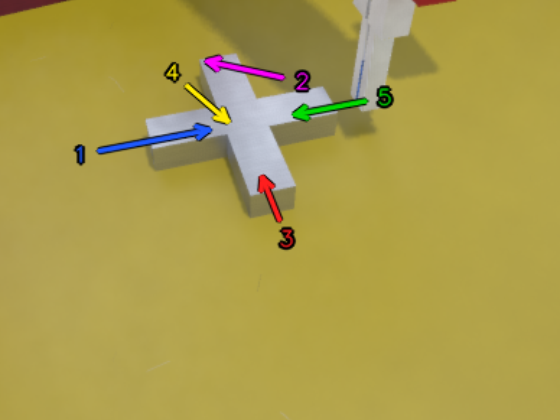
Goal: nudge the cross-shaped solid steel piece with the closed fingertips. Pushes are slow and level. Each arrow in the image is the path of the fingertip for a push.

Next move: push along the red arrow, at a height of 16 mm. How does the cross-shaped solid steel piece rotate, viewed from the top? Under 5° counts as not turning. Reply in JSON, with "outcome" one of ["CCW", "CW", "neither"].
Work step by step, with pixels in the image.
The push goes from [279, 219] to [262, 177].
In the image, it goes mostly up.
The center of mass is at [242, 127]. Projected to the push's height, it's at [242, 122].
The push's line passes through the center of mass.
Pushing up, through the center of mass, slides it with almost no turn.
Answer: {"outcome": "neither"}
